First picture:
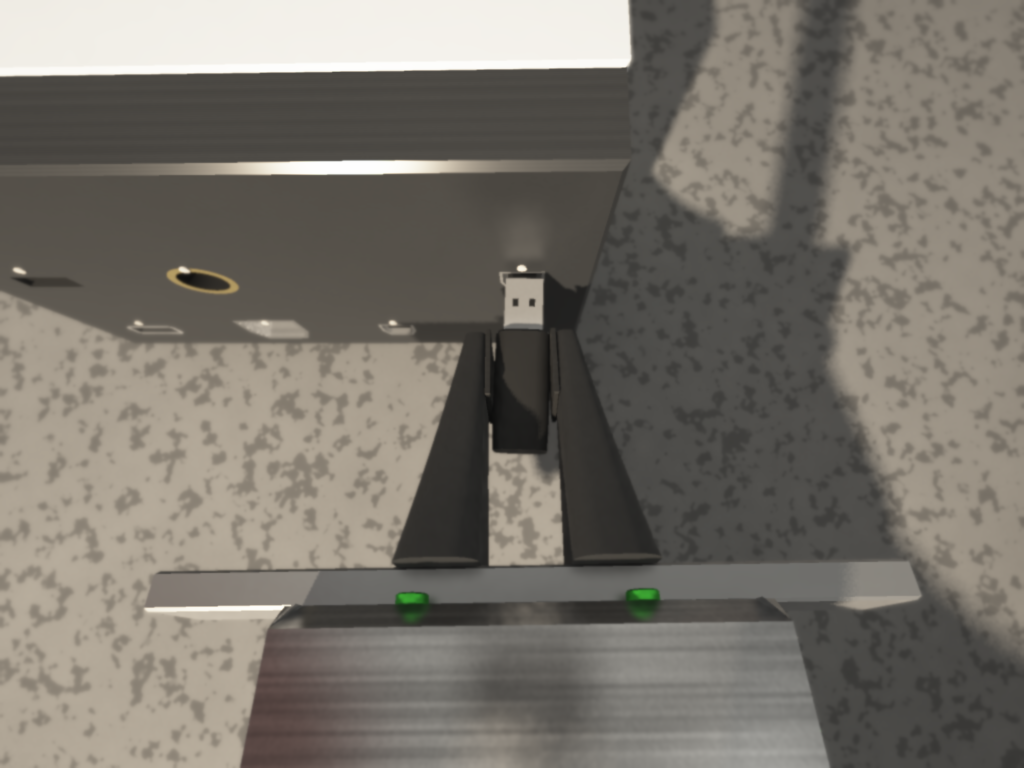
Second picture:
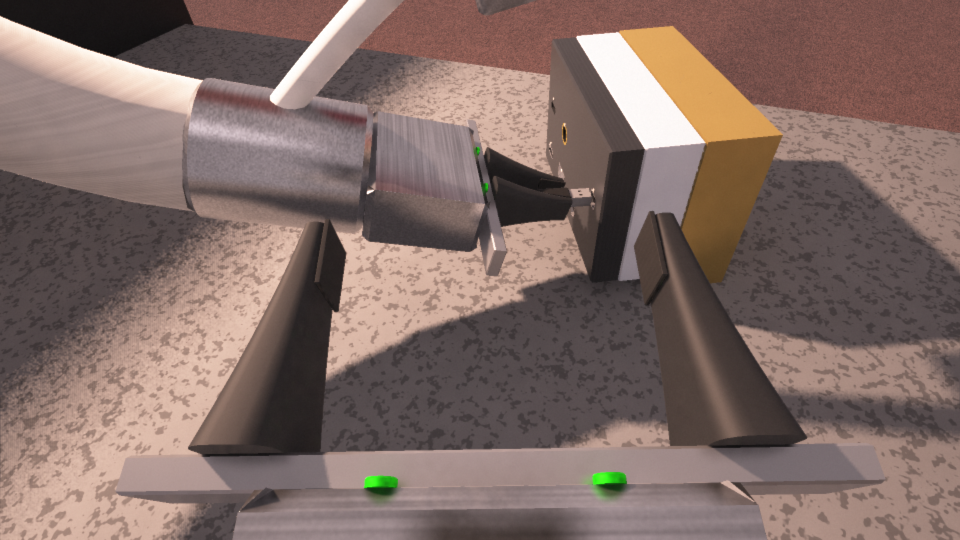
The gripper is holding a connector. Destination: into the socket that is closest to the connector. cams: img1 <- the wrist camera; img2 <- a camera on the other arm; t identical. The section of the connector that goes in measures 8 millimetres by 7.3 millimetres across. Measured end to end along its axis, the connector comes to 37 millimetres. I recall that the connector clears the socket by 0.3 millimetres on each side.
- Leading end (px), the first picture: [524, 284]
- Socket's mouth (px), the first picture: [522, 280]
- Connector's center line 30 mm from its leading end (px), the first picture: [520, 418]
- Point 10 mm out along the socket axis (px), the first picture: [522, 322]
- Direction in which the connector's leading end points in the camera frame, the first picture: [0.03, -0.97, 0.23]
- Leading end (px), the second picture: [589, 197]
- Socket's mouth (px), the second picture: [592, 200]
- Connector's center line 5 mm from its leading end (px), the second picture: [580, 198]
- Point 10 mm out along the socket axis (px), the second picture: [575, 202]
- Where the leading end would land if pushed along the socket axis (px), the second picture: [593, 197]
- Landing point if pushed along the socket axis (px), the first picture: [524, 275]
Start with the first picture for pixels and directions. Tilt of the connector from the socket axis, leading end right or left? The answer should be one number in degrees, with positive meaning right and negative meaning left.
1
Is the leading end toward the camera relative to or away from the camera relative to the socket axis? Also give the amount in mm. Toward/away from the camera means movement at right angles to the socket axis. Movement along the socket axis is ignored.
Toward, 2.6 mm
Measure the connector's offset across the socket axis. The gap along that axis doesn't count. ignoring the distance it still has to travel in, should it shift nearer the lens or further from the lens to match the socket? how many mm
further from the lens, 2.6 mm
